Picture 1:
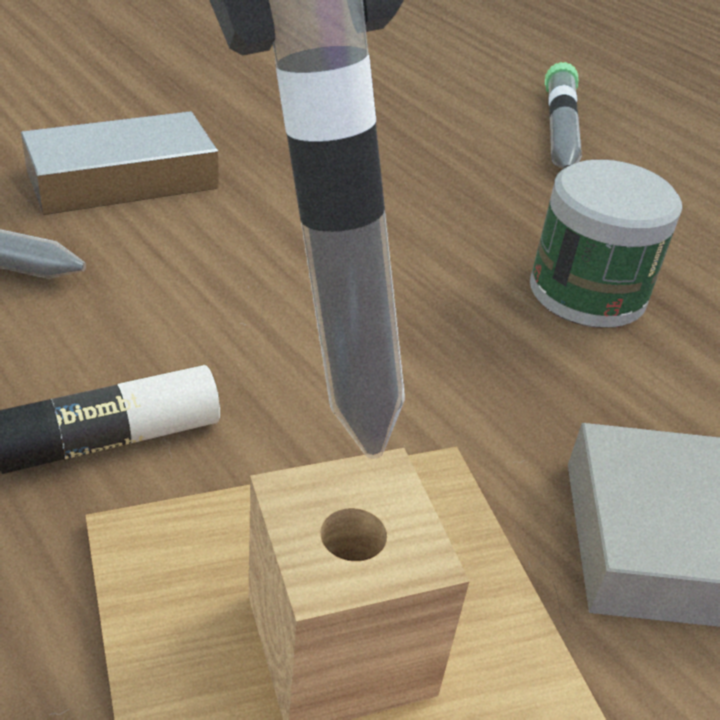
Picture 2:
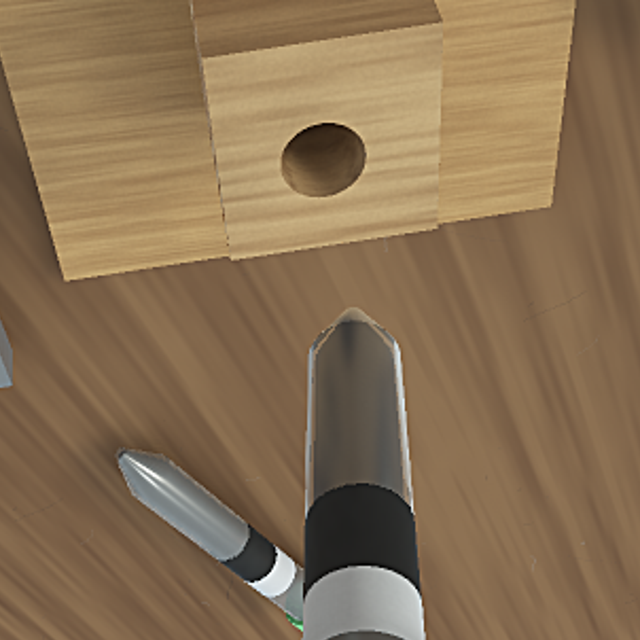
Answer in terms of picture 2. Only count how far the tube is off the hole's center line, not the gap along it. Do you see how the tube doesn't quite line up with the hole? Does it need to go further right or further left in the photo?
It needs to go further right.
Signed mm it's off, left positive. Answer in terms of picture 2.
2 mm
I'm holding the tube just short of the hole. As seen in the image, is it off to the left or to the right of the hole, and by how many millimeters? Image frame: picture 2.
To the left, 2 mm
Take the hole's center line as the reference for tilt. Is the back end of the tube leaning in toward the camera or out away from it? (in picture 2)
toward
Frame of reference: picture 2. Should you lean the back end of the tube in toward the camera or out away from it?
away
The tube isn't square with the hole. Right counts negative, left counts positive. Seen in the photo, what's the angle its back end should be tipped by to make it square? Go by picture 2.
-6°
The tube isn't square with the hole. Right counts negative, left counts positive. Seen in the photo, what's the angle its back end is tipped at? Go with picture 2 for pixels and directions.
6°
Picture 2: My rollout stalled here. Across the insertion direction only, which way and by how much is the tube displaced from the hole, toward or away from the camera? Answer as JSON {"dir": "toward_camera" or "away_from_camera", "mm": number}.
{"dir": "away_from_camera", "mm": 6}
